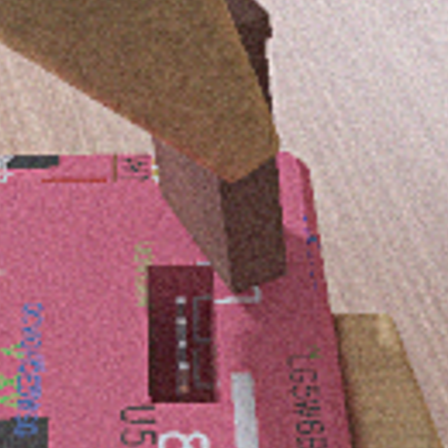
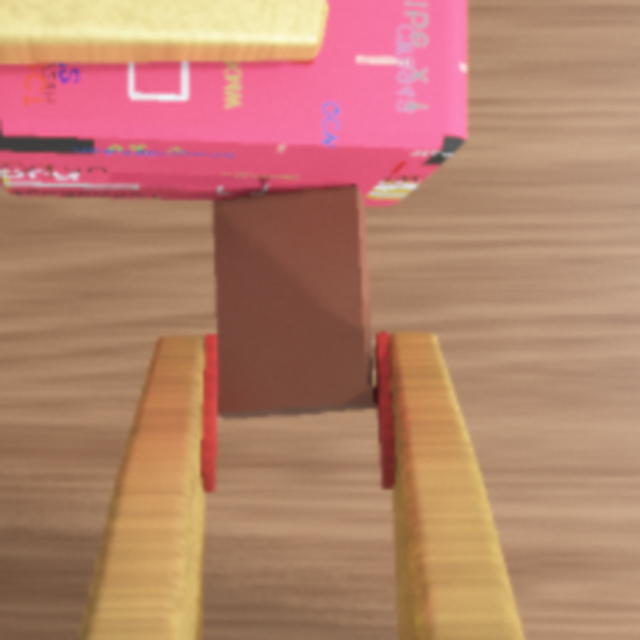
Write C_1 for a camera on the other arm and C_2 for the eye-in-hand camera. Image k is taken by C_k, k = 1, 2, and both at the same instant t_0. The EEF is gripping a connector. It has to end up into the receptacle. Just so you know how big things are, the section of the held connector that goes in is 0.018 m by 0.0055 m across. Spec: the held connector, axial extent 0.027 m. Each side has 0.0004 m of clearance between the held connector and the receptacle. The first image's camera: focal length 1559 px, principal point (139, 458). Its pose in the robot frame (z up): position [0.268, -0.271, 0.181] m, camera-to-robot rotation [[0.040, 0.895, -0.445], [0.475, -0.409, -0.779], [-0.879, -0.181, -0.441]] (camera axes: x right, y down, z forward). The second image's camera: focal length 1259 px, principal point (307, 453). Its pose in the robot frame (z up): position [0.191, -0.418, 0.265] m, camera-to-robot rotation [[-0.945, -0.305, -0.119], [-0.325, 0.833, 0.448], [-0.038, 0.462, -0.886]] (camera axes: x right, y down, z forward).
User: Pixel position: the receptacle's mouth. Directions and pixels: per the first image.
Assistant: (182, 330)
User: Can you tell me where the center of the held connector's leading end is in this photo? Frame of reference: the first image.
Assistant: (222, 235)
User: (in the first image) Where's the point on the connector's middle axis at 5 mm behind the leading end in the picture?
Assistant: (216, 191)
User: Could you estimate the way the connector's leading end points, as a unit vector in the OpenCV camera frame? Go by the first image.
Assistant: [0.14, 0.71, 0.69]
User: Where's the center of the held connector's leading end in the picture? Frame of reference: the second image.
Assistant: (288, 197)
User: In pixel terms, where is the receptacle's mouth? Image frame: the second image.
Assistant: (189, 180)
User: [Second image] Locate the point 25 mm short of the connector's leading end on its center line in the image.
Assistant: (297, 397)
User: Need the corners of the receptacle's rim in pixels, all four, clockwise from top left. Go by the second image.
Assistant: (109, 172), (270, 177), (264, 187), (109, 183)
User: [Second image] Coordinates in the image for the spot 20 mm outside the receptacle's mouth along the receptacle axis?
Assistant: (189, 348)
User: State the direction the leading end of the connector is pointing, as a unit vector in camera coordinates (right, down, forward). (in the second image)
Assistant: [-0.04, -0.99, 0.11]
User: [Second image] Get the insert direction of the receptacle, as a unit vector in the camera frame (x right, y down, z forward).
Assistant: [0.00, -1.00, -0.01]
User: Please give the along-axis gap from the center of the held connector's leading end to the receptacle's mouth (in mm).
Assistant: 0.9 mm
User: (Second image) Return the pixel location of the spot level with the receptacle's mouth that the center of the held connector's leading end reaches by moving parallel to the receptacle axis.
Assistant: (288, 190)
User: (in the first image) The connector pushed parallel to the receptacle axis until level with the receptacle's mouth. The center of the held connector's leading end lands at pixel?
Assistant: (221, 243)
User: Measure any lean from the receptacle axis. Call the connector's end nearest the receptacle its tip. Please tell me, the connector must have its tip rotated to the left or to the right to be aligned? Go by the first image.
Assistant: To the left.
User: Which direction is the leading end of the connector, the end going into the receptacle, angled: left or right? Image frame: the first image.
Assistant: right
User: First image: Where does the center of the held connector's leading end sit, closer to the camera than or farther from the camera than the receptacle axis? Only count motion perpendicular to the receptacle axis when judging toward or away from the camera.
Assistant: Farther
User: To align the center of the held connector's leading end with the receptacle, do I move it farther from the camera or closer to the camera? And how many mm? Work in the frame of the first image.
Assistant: Closer, 12.7 mm
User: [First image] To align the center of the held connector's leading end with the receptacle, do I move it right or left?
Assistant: Left
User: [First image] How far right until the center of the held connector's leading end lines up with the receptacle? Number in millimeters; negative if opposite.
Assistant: -3.5
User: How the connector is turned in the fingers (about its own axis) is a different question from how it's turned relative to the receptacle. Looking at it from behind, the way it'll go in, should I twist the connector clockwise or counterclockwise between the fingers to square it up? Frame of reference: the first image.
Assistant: clockwise
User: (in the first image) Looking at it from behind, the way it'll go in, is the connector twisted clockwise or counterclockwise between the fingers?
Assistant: counterclockwise
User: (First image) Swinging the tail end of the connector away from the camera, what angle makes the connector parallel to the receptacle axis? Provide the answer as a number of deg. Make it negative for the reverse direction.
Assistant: -1
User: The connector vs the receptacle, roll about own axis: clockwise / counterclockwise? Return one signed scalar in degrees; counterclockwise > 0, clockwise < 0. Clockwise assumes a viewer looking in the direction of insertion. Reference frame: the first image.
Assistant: 20
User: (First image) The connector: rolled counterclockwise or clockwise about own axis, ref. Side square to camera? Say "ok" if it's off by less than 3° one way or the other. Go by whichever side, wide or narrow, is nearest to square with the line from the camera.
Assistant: Counterclockwise
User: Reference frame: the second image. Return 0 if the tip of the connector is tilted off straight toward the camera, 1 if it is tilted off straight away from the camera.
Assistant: 1
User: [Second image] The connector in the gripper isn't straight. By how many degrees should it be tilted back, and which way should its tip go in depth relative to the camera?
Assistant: 7°, tip toward the camera
